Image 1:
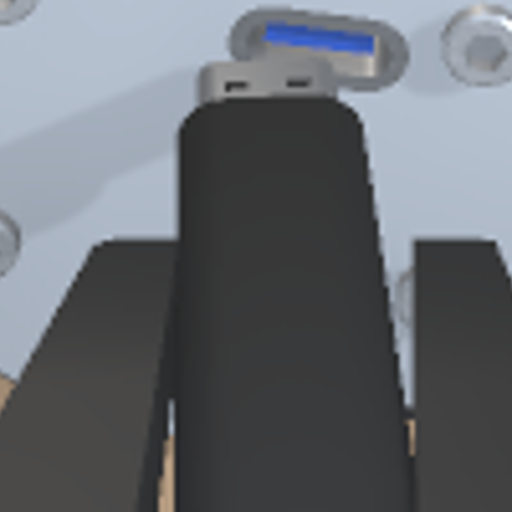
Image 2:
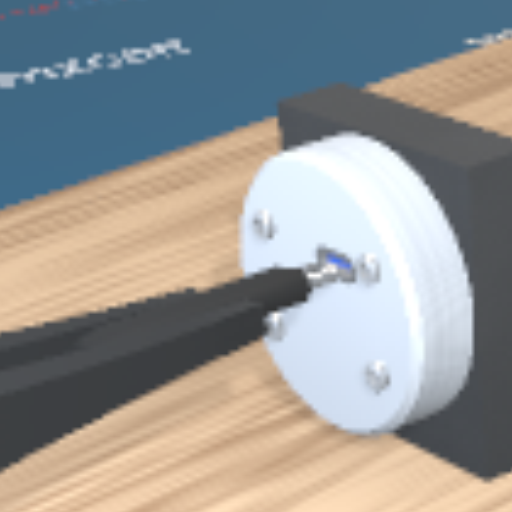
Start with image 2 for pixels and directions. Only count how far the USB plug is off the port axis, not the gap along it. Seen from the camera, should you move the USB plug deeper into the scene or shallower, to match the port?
Shallower
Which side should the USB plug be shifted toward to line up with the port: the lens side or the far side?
the lens side
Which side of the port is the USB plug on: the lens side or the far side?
the far side
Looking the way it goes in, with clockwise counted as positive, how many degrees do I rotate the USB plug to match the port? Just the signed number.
+9
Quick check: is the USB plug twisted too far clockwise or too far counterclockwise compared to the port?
counterclockwise
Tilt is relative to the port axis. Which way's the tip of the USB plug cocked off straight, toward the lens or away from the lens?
Away
